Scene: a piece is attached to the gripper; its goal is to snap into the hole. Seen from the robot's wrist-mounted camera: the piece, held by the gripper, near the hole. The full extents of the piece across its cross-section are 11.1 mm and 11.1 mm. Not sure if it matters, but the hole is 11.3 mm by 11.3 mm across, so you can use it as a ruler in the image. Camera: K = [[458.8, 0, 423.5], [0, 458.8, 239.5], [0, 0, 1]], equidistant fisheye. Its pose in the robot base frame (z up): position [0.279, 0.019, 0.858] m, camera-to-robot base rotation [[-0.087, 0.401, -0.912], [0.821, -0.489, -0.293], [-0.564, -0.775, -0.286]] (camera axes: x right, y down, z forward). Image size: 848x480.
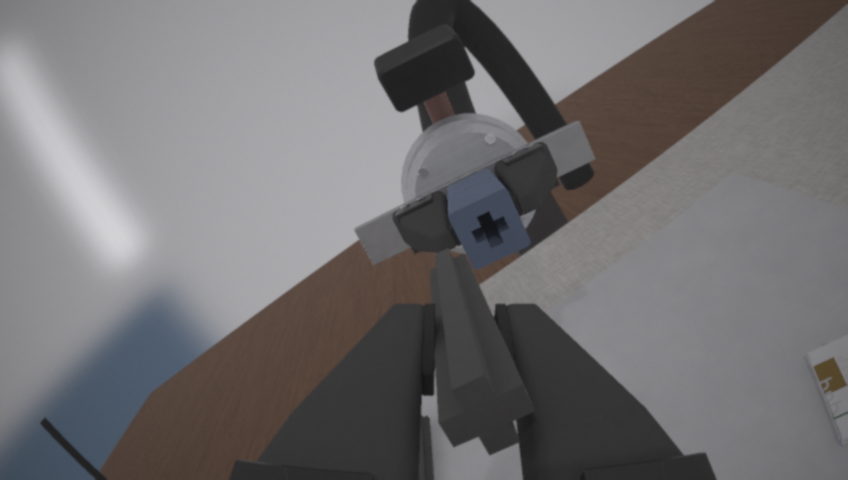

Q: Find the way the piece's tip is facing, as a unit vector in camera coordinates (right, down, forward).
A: [0.00, -0.16, 0.99]
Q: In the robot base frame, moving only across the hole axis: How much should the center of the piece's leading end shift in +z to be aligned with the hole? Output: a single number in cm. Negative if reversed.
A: 0.0
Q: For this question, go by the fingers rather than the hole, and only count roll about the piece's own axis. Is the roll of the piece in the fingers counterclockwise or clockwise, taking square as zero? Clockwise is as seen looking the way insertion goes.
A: Counterclockwise
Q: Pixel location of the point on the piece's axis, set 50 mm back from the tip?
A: (465, 328)
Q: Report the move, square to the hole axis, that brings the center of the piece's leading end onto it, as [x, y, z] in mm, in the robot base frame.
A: [-1.8, 14.9, -0.4]
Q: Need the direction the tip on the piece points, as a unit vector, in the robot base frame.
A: [-0.97, -0.21, -0.15]
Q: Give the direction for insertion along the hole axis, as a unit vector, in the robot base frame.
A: [-0.99, -0.12, -0.10]
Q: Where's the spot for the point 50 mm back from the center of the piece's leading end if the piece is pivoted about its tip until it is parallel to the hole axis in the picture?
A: (453, 352)
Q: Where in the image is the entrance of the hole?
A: (490, 229)
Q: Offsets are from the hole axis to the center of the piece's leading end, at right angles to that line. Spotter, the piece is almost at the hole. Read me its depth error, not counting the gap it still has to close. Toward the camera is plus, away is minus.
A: -5 mm
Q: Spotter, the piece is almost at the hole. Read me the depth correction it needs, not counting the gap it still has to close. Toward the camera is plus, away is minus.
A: +5 mm
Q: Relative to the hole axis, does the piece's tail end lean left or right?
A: Right
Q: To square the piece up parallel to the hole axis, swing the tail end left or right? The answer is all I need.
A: Left
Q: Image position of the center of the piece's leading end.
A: (450, 268)
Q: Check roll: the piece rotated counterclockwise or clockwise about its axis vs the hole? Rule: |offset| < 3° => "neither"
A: neither
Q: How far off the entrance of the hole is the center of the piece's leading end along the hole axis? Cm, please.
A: Can't tell exactly from nearly end-on: probably 0 to 1.5 cm. A look from the side would settle it.
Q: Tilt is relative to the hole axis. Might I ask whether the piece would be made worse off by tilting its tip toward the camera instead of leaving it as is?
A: No
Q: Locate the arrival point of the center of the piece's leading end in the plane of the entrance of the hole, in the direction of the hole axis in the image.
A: (449, 254)
